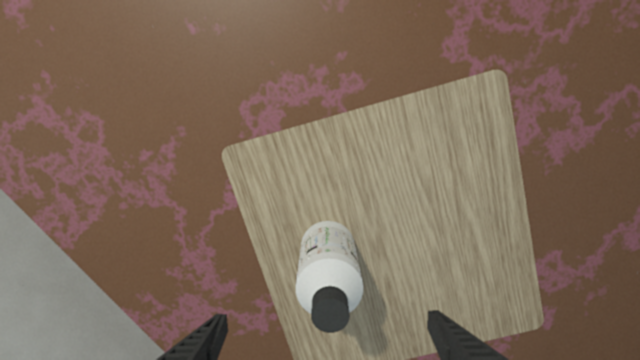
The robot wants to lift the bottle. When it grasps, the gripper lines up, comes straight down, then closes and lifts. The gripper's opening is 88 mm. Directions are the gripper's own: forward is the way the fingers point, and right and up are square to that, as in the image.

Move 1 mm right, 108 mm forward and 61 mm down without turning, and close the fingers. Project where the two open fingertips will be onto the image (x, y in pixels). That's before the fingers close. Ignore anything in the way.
[271, 303] and [385, 301]

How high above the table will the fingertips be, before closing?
98 mm

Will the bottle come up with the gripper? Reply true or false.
true

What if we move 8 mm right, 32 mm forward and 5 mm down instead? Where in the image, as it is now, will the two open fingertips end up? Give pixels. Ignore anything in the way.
[257, 293] and [424, 290]

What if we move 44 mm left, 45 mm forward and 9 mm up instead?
[167, 257] and [324, 255]

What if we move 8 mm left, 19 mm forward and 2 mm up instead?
[220, 295] and [399, 292]

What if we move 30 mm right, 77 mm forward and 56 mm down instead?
[307, 322] and [436, 320]

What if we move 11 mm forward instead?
[233, 307] and [420, 304]
